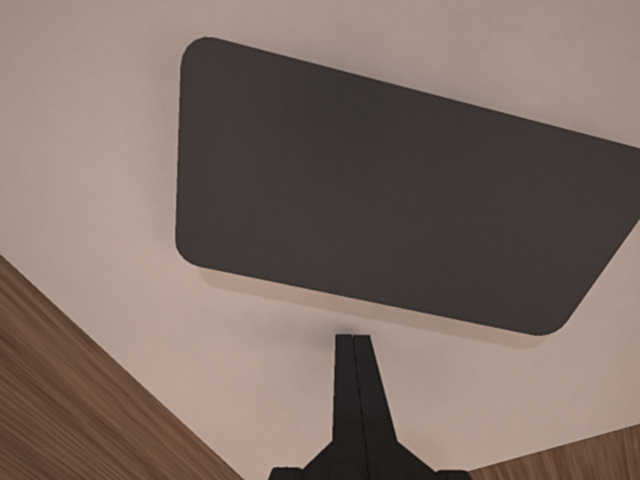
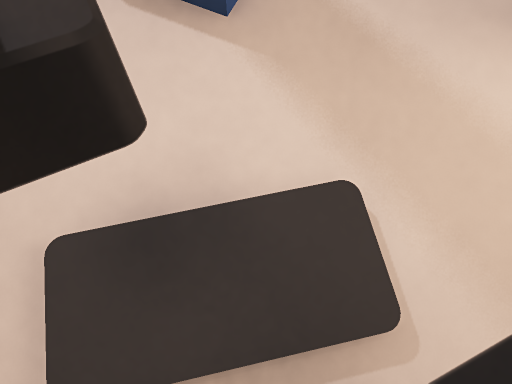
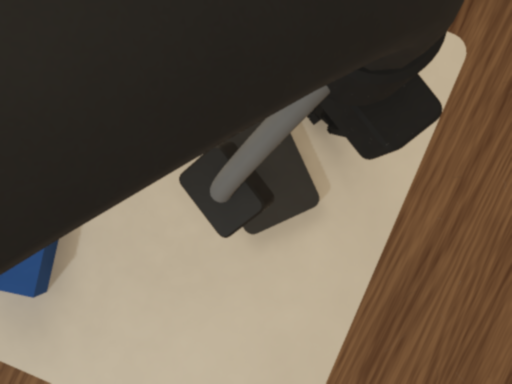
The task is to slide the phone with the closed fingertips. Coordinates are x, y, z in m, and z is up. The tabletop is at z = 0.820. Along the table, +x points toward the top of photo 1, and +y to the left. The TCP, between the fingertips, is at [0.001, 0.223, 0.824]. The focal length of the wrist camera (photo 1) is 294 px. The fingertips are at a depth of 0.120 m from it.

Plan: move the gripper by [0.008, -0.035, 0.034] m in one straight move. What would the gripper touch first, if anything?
Nothing

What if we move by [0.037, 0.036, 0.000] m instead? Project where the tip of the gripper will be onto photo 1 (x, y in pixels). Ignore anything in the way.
[255, 266]

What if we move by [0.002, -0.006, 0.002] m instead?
[367, 347]
